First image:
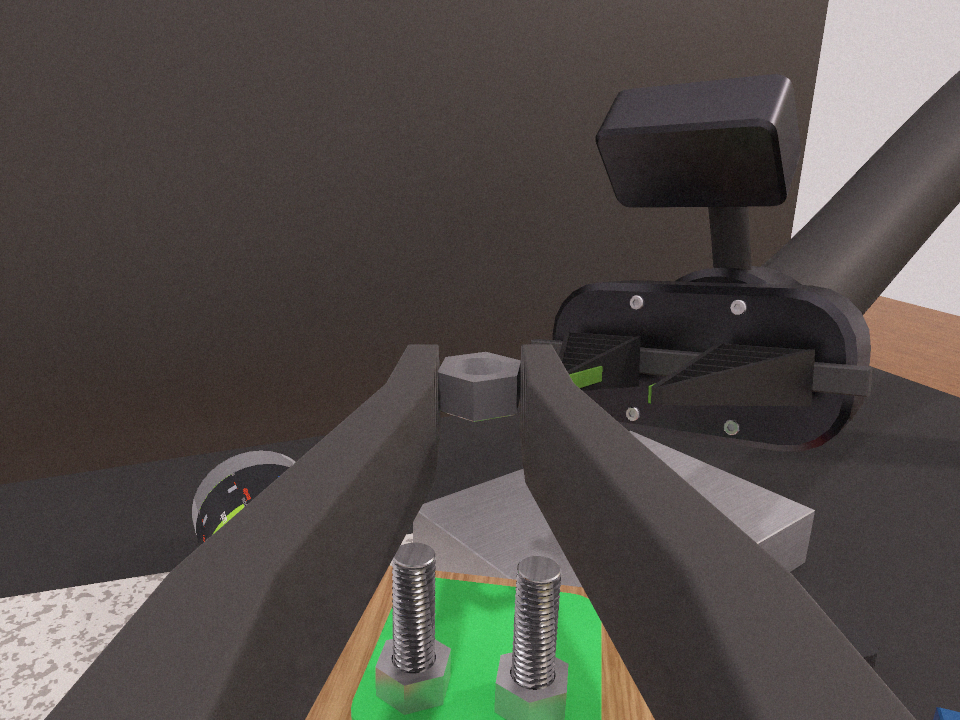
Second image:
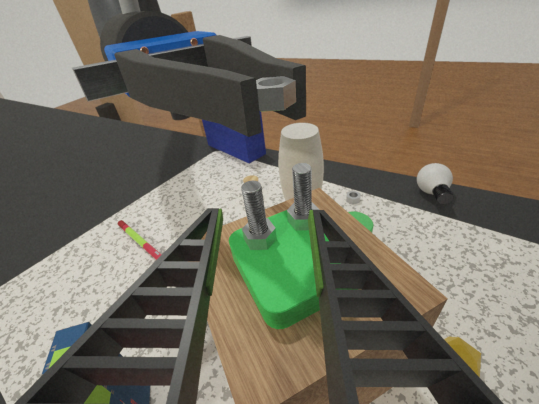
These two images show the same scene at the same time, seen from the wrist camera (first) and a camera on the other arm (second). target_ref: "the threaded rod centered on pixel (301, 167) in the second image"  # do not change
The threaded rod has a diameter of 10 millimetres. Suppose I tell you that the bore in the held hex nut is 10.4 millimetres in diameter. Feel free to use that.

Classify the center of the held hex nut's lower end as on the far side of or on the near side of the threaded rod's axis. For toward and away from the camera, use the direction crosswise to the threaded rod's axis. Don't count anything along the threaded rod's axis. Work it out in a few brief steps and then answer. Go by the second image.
The second image: leading end at (273, 104), threaded rod at (301, 167)
The first image: leading end at (480, 404), threaded rod at (413, 553)
Let g be the gap along the axis, d the offset away from the second image's camera, and s the offset to the right in the second image
s ≈ -11.0 mm
In the second image it looks 26.0 mm out along the axis: 0.85 g + 0.53 d + 0.02 s = 26.0
In the first image it looks 29.8 mm out along the axis: 0.84 g - 0.41 d + 0.36 s = 29.8
Solving: g = 36.1 mm, d = -8.4 mm
=> near side
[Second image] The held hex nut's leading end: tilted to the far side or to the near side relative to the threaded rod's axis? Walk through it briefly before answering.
Leading end at (273, 104)
10 mm back along its center line: (271, 78)
If it were straight, that would be at (270, 78)
The difference has a component of 0.2 px to the far side
At about 0.74 px/mm, that's 0.2 / 0.74 = 0.3 mm
Its tail end leans asin(0.3 / 10) = 2° that way, so its leading end points to the near side
=> near side
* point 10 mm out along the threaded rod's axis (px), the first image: (413, 514)
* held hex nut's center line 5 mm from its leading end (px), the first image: (480, 382)
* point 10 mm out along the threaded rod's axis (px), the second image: (301, 150)
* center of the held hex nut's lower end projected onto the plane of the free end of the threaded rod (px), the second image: (280, 178)
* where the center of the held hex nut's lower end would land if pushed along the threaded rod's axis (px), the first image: (475, 554)
